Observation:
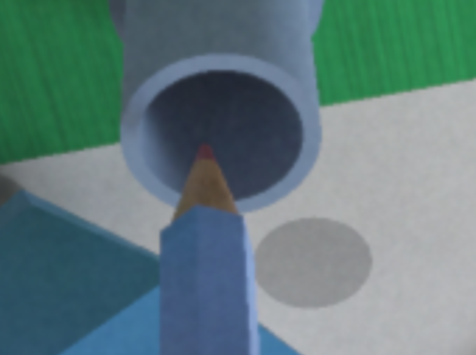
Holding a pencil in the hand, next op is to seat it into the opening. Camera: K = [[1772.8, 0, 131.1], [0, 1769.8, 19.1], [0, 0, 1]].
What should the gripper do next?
It's lined up and straight, so push it straight in.
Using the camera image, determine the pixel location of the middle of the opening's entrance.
(220, 137)
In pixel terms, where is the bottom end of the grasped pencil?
(204, 147)
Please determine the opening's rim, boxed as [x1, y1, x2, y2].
[138, 69, 303, 202]
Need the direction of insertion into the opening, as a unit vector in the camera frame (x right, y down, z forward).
[0.02, -0.54, 0.84]
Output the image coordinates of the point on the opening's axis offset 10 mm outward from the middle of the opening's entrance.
(223, 199)
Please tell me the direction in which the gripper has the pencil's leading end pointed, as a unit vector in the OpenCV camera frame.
[0.02, -0.54, 0.84]
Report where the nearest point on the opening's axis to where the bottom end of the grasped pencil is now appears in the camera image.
(221, 147)
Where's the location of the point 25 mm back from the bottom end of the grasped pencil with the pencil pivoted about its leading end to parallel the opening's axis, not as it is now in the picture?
(208, 317)
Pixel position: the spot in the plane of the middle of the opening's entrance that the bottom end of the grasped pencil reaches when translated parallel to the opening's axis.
(204, 138)
